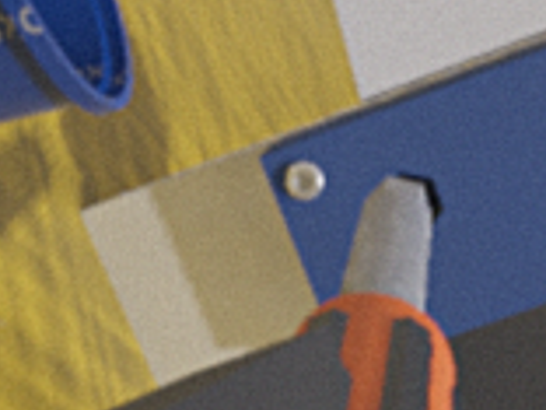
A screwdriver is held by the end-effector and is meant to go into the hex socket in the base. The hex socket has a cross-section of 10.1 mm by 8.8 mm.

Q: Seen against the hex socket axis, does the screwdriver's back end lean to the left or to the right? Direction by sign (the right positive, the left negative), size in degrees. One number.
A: 2

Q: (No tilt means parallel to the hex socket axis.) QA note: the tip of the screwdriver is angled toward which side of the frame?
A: Left

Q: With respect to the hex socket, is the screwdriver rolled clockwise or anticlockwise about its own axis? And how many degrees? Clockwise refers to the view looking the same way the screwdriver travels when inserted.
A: Clockwise, 4°

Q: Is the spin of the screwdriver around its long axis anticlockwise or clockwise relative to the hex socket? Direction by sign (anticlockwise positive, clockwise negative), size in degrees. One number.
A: -4

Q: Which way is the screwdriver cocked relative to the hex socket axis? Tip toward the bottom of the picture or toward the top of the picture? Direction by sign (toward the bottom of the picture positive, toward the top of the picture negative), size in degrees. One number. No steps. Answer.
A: -3

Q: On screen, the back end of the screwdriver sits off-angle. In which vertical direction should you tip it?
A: Up

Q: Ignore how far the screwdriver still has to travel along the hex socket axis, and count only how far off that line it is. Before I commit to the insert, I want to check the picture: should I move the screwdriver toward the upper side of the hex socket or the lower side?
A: Move it toward the lower side in the picture.

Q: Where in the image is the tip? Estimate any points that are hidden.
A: [397, 208]

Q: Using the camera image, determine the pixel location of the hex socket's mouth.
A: [412, 203]

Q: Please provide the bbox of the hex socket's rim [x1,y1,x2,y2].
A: [382, 173, 443, 233]

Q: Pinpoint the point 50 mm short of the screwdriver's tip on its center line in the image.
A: [379, 311]

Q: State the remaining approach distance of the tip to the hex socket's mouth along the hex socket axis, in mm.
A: Can't tell exactly when looking along the axis: about 16 to 42 mm. A look from the side would help.

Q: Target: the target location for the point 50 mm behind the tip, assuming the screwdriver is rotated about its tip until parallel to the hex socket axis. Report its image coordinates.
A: [365, 290]

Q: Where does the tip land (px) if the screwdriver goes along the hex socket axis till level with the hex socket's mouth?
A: [410, 176]
